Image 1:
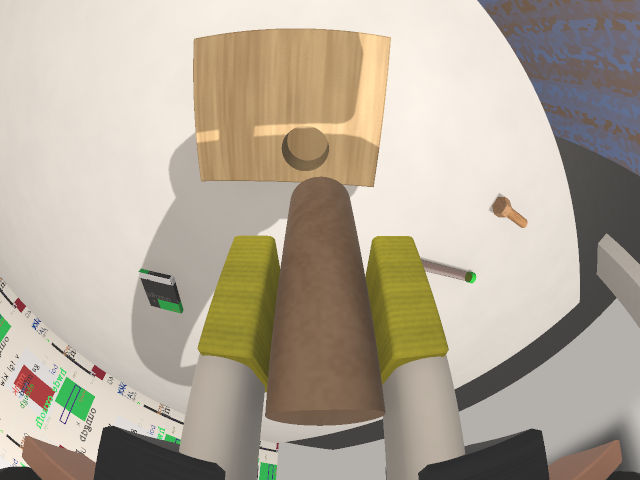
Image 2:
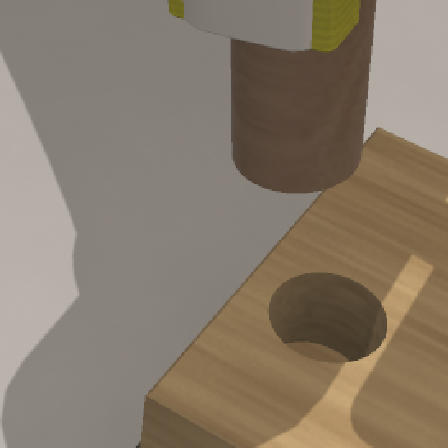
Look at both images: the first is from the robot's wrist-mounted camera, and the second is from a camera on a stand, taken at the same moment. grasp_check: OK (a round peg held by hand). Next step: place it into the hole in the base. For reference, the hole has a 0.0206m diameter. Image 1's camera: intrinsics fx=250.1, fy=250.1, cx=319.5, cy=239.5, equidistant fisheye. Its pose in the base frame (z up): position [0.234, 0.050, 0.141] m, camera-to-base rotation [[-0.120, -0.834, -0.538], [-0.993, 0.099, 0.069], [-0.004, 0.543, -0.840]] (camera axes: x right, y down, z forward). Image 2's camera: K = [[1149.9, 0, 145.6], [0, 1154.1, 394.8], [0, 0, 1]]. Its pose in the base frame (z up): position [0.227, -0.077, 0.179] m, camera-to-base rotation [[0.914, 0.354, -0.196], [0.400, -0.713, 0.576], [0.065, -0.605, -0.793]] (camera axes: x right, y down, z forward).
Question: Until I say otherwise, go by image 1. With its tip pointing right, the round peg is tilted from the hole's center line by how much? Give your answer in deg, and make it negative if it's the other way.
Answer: -0.9
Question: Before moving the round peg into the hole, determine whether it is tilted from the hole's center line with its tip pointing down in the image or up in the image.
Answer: up
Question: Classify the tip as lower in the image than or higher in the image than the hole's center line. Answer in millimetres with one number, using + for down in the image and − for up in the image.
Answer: 9.7
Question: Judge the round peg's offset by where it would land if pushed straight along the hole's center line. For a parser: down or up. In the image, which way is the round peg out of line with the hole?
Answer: down
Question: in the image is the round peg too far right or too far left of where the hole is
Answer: too far right
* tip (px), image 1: (320, 203)
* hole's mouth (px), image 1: (305, 148)
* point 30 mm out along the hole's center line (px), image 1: (299, 168)
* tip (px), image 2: (296, 151)
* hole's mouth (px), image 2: (328, 316)
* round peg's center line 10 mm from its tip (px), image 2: (298, 93)
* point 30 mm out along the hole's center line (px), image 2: (365, 185)
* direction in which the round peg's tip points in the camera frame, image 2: [0.07, 0.65, 0.76]
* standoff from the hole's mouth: 36.4 mm
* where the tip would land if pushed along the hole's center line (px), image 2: (260, 317)
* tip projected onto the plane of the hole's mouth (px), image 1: (320, 169)
